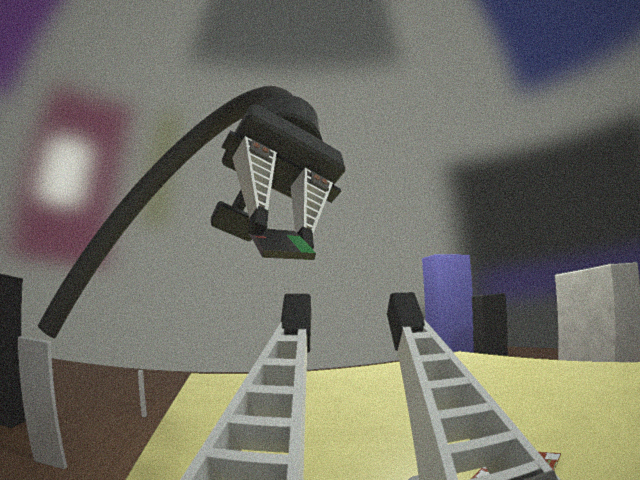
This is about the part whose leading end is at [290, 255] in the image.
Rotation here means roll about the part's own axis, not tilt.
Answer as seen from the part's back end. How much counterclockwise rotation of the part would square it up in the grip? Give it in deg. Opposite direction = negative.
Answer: 18

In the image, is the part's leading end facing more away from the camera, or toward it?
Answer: Toward

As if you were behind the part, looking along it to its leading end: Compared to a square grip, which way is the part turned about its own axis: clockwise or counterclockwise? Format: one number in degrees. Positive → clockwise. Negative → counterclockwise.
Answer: 18

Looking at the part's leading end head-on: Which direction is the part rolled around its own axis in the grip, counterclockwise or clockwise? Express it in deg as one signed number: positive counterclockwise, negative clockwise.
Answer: 18
